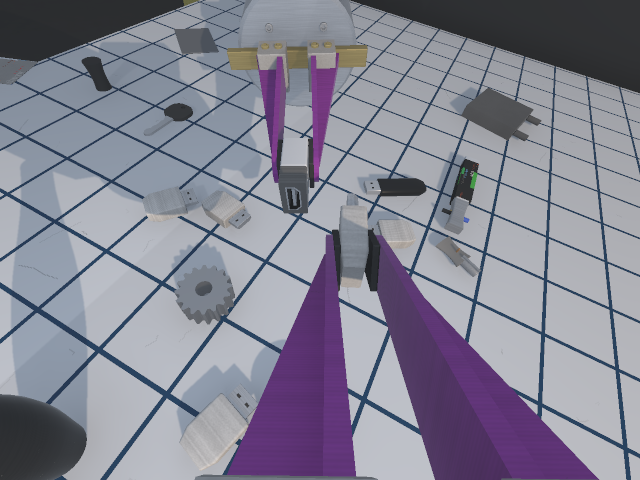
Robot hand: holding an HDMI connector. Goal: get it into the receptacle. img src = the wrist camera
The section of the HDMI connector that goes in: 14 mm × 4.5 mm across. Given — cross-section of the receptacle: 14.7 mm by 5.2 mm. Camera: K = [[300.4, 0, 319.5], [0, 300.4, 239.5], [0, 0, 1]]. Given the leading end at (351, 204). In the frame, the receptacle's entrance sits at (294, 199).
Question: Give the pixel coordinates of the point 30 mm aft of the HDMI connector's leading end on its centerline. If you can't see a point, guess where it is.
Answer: (352, 266)
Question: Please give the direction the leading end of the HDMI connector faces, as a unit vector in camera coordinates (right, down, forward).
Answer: [0.05, -0.83, 0.56]
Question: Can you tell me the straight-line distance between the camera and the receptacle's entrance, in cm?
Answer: 13.8 cm
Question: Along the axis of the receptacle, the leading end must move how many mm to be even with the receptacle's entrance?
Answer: 7.6 mm
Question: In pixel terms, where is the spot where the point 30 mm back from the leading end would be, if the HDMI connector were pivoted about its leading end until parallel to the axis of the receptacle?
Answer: (355, 268)
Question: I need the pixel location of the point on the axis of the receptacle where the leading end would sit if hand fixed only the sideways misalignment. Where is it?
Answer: (293, 212)
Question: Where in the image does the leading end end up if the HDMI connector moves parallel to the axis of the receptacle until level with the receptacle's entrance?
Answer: (350, 190)
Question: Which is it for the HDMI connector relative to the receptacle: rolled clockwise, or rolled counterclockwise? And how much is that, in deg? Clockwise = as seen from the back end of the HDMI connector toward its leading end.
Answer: 0.0 deg
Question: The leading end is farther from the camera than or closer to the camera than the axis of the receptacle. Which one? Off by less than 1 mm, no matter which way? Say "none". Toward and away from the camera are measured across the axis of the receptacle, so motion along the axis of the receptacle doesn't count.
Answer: Closer
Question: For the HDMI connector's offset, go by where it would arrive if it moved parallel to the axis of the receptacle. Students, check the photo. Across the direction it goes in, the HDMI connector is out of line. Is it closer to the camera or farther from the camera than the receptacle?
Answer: Closer
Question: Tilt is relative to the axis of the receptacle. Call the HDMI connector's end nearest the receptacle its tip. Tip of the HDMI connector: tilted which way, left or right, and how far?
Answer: 2.5° to the right
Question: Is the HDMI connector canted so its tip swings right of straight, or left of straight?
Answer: Right
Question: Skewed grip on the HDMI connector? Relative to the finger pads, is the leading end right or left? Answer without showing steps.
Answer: Right
